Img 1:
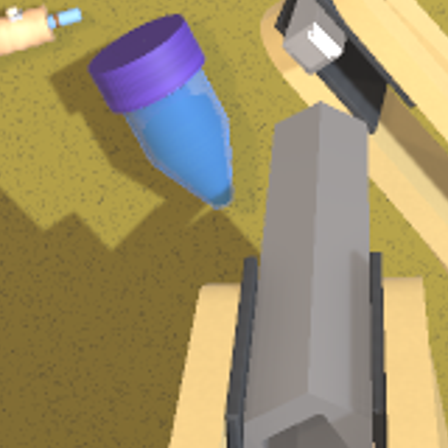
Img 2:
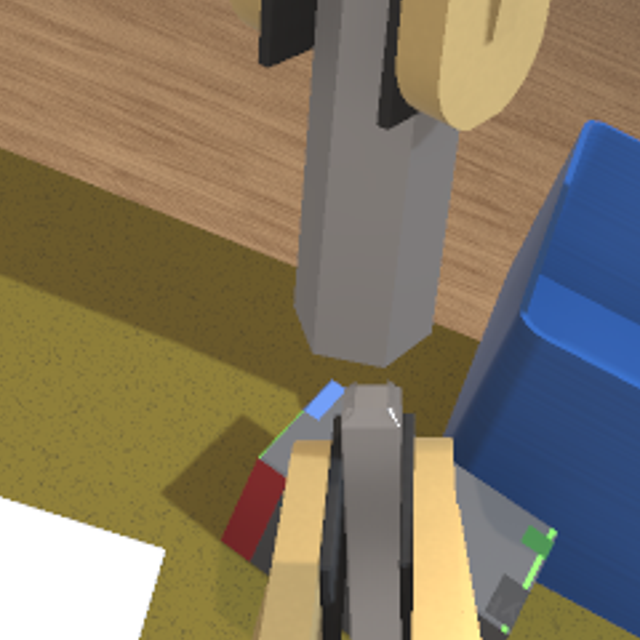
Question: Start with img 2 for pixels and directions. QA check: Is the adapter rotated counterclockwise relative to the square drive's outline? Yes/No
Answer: No
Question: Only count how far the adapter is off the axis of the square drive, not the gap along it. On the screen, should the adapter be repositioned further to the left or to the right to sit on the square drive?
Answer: It should be repositioned further to the right.
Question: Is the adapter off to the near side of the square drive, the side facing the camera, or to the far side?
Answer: near
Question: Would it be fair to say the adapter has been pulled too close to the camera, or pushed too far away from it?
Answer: pulled
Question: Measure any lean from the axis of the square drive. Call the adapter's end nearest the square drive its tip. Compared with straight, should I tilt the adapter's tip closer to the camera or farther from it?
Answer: Closer to the camera.
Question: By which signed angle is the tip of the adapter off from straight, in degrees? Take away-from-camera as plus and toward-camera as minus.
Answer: +4°
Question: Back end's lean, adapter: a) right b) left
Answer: a
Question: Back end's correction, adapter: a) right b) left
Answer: b
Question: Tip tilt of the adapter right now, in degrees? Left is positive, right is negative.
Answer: +7°
